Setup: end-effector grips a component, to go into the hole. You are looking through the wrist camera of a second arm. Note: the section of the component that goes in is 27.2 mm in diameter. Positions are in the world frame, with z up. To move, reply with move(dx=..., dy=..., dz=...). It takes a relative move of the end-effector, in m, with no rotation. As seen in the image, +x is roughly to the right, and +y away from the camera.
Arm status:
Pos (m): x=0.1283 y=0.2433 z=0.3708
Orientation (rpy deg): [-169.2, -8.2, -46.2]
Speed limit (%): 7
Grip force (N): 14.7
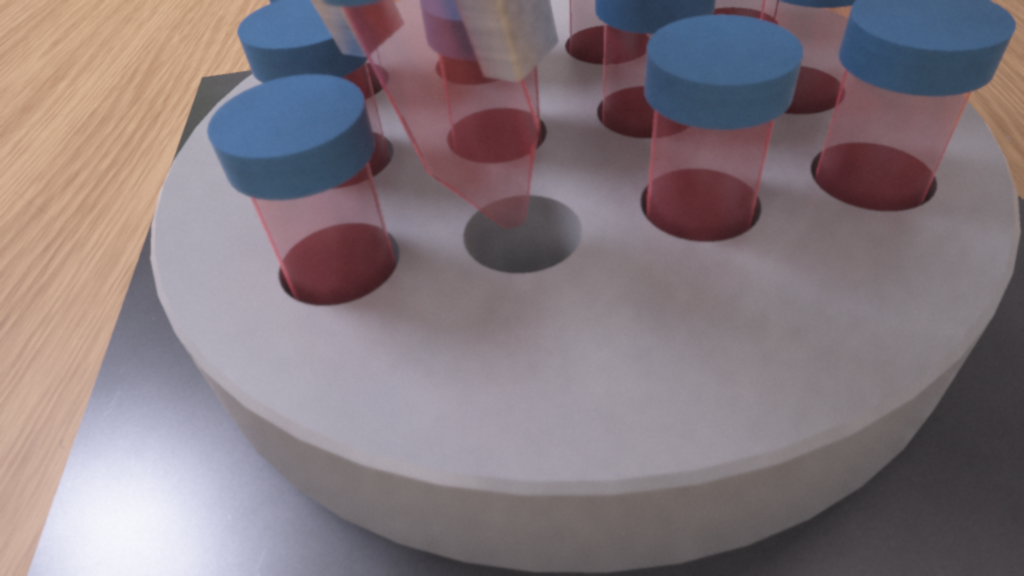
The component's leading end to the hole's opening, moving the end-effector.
move(dx=0.0022, dy=0.0026, dz=-0.0069)
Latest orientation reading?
[-169.2, -8.2, -46.2]
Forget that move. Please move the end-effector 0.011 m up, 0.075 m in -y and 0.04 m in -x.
move(dx=-0.0400, dy=-0.0750, dz=0.0110)
